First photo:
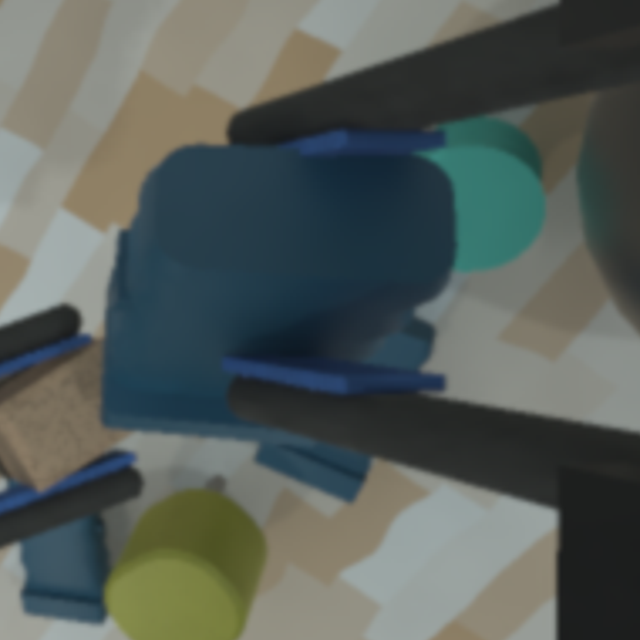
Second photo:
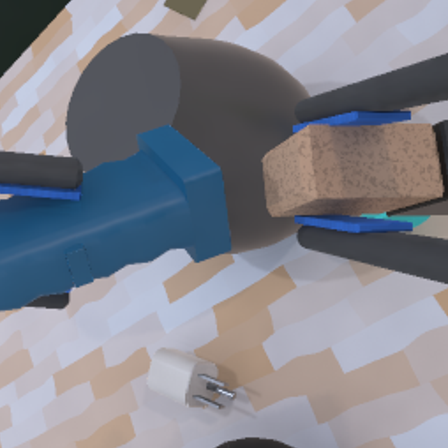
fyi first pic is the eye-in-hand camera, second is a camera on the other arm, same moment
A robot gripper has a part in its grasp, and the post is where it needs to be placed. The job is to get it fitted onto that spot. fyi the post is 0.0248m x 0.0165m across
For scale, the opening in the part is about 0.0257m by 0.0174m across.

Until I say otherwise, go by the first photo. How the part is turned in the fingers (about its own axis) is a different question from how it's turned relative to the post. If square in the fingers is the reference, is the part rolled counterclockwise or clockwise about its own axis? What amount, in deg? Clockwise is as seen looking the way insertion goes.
clockwise, 5 degrees
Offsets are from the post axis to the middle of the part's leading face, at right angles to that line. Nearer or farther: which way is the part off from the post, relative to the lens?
Farther
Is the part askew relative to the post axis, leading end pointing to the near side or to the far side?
far side
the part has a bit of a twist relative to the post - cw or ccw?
cw
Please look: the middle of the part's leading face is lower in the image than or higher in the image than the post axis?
higher
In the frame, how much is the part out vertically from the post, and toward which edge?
9 mm, toward the top edge
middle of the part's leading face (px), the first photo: (208, 362)
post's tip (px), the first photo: (77, 414)
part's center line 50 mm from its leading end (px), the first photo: (279, 247)
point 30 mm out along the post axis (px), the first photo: (125, 420)
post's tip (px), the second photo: (280, 174)
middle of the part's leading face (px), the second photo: (198, 184)
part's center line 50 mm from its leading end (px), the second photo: (21, 245)
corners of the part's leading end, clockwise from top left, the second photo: (167, 122), (222, 167), (233, 253), (180, 196)
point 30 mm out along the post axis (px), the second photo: (155, 176)
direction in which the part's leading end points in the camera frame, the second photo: [0.94, -0.32, 0.13]
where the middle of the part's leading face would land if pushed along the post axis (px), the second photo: (250, 183)
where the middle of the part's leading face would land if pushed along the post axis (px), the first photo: (179, 363)
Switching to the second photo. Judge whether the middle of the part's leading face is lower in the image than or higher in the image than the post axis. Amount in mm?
lower, 2 mm
